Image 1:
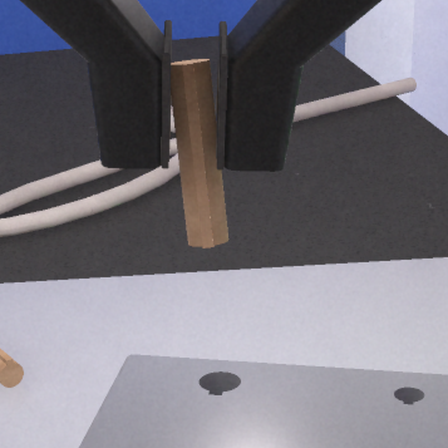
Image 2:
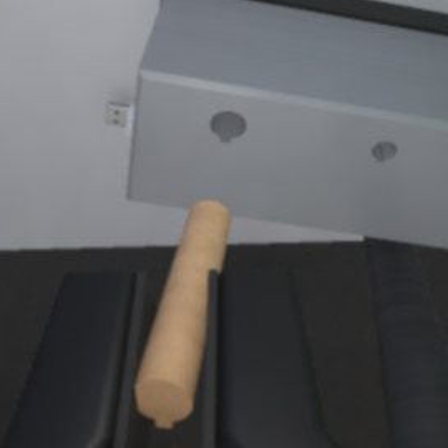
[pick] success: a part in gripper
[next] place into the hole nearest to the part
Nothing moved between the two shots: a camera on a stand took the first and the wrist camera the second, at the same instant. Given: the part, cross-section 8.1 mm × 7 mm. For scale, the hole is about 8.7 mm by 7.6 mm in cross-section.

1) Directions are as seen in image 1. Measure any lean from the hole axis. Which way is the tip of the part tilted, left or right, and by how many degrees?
Right, 5 degrees
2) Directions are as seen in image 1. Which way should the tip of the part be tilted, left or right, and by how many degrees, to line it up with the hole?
Left, 5 degrees
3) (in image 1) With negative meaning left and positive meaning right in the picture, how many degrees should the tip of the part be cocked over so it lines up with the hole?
-5°
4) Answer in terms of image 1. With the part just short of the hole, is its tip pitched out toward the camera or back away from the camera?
Out toward the camera
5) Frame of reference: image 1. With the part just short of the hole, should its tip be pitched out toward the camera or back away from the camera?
Back away from the camera
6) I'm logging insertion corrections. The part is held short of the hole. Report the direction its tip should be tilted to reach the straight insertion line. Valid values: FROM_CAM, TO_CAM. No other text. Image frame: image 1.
FROM_CAM
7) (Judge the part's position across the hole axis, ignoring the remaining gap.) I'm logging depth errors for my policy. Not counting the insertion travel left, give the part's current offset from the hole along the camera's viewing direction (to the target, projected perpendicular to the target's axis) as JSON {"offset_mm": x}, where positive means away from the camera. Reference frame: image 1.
{"offset_mm": 3}
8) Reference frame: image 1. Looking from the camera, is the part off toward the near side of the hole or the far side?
Far side
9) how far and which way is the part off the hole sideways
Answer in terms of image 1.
1 mm left
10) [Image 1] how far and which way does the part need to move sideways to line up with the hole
1 mm right
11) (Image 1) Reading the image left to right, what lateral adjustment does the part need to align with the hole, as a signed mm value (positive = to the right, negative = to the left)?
+1 mm
